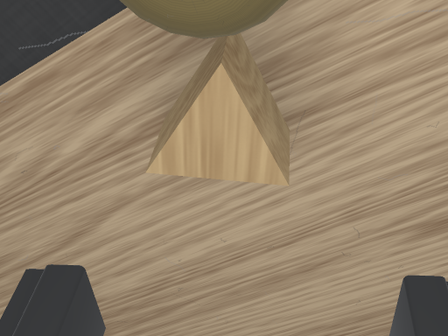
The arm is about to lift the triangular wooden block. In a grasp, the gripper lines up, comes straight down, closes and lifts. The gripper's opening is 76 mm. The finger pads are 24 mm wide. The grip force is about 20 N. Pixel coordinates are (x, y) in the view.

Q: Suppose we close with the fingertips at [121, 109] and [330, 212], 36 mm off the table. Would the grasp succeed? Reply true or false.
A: false
